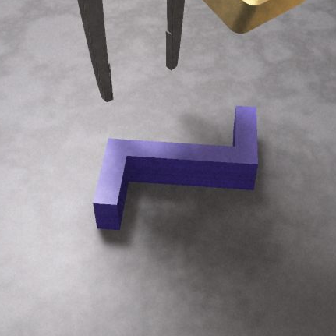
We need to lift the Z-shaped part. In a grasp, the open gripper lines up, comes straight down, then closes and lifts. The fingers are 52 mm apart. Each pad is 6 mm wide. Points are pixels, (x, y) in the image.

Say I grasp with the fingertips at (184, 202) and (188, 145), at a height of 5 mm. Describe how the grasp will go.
It's held firmly, and lifts cleanly.
